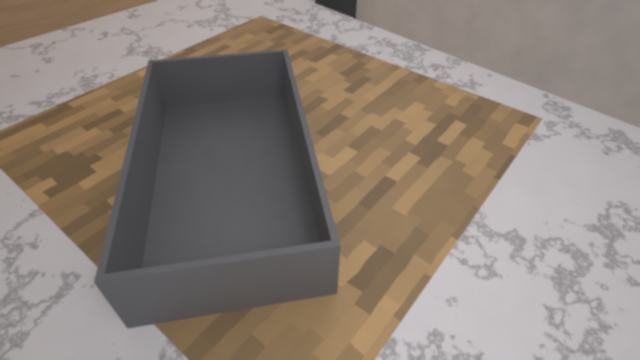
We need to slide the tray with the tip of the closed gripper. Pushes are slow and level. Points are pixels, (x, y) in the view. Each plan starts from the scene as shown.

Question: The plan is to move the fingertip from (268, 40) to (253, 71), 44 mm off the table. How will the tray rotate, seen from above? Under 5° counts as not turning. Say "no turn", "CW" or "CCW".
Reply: no turn

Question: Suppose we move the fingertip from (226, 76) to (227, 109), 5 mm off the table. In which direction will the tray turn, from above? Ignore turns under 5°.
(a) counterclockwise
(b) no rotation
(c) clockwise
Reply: b

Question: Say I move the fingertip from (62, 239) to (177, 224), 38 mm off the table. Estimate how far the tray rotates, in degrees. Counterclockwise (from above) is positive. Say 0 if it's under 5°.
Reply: 14

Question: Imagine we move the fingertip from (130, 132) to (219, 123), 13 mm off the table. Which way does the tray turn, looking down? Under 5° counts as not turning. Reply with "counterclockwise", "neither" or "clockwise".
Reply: clockwise

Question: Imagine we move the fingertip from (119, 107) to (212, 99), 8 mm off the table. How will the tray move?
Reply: It slides, and turns clockwise by about 20° (seen from above).

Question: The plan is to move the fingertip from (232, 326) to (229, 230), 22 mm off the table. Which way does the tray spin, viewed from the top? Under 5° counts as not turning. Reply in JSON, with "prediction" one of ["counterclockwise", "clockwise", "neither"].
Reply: {"prediction": "neither"}

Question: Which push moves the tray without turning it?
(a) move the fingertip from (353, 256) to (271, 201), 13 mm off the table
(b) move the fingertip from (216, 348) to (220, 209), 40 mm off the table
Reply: (b)
